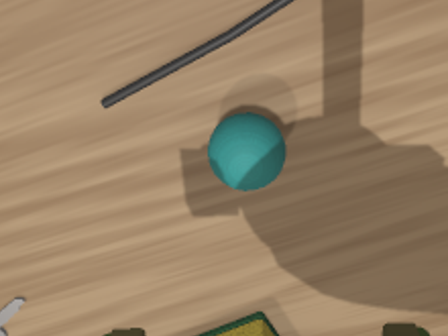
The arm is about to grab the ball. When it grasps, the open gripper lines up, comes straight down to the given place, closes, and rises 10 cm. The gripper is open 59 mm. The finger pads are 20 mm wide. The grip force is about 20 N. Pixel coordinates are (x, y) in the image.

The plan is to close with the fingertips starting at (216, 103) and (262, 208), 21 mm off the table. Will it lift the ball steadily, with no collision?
Yes
